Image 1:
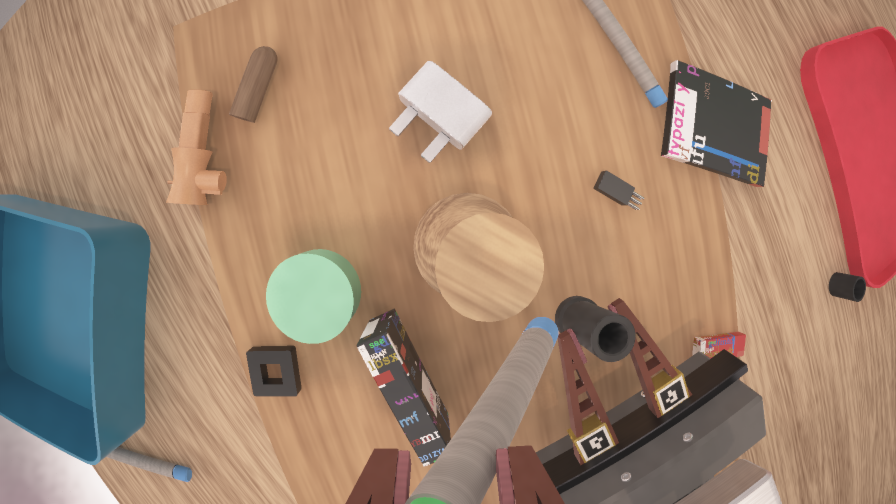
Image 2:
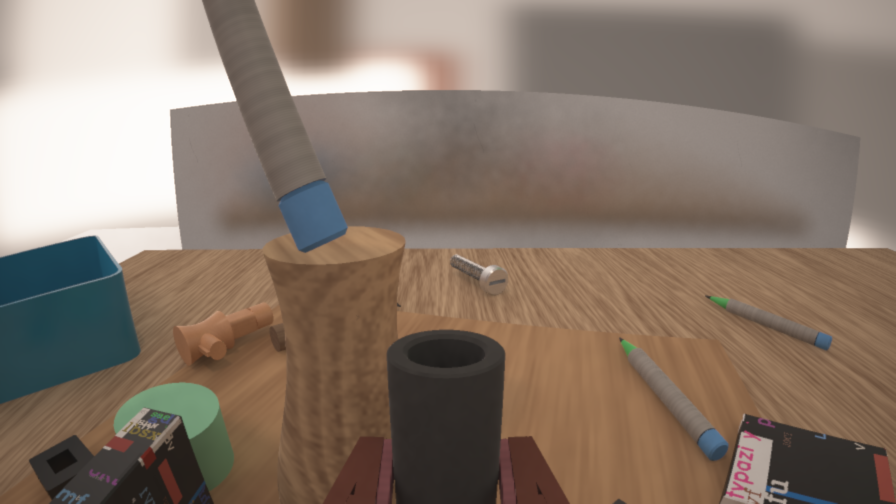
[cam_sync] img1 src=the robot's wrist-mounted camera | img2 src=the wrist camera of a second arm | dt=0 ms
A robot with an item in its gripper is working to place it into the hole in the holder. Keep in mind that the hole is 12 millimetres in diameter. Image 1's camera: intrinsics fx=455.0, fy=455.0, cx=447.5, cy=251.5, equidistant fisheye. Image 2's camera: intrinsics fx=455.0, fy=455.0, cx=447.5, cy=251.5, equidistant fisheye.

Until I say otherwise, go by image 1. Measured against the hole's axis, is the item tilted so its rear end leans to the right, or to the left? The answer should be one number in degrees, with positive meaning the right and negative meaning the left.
-21

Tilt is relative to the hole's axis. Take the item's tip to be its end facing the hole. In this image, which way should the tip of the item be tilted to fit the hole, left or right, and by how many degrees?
Left, 21 degrees

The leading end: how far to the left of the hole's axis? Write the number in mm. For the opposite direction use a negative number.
30.0

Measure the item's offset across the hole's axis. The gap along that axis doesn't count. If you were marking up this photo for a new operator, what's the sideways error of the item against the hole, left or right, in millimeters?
Left, 30.0 mm

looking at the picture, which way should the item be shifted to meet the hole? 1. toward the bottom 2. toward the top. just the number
1

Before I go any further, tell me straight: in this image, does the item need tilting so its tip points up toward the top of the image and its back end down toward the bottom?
No

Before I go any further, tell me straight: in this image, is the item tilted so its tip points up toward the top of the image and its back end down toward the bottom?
Yes

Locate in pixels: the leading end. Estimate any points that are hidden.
(543, 331)

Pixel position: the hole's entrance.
(613, 338)

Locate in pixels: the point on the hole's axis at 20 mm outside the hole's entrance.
(634, 350)

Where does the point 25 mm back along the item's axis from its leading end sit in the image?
(527, 361)

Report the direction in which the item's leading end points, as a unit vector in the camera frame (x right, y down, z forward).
[0.37, -0.17, 0.91]

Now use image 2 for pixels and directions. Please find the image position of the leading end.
(325, 243)

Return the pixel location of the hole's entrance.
(445, 349)

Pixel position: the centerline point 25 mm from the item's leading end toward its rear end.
(275, 127)

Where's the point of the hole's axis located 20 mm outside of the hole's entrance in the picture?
(445, 218)

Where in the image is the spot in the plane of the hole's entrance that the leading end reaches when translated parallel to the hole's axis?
(329, 307)

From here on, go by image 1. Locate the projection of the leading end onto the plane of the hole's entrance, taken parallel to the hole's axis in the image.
(535, 324)

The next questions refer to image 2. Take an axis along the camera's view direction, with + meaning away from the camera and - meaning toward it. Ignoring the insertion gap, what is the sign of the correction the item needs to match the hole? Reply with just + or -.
-

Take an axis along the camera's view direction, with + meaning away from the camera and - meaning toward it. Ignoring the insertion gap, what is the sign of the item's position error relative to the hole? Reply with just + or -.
+
